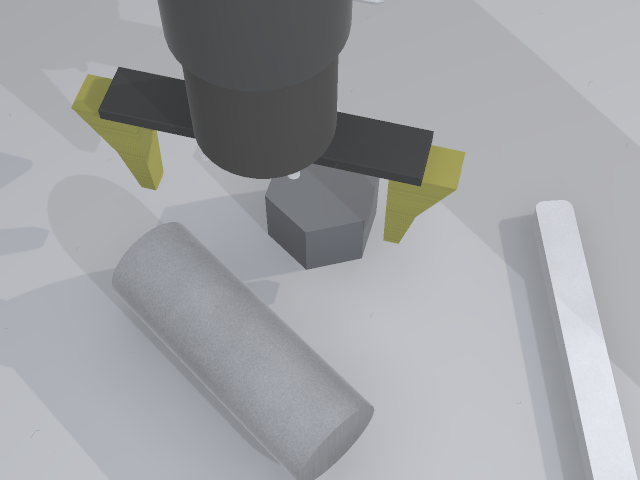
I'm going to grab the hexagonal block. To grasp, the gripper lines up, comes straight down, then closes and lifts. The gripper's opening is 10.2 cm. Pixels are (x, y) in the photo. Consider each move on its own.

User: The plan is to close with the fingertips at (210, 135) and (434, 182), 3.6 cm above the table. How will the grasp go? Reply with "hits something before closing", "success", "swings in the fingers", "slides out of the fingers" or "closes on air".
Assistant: closes on air

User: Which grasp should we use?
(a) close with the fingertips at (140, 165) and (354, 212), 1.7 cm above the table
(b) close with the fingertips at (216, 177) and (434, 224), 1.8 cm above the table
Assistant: (b)

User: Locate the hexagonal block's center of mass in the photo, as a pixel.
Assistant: (322, 204)

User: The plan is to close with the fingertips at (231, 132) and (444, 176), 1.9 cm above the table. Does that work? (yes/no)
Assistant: no

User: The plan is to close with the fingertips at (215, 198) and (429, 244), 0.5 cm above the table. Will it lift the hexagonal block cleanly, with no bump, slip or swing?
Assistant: Yes.

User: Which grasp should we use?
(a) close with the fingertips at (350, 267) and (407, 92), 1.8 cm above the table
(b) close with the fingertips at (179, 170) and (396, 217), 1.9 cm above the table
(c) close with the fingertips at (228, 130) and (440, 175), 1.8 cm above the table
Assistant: (b)
